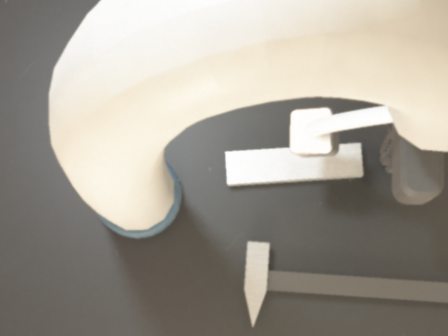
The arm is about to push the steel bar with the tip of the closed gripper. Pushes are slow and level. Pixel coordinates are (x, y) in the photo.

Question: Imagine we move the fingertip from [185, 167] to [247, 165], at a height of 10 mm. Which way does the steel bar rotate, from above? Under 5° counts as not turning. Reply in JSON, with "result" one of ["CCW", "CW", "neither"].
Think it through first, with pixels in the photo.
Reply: In the photo, it goes mostly right.
The center of mass is at [293, 164].
The push's line passes through the center of mass.
Pushing right, through the center of mass, slides it with almost no turn.
Answer: {"result": "neither"}
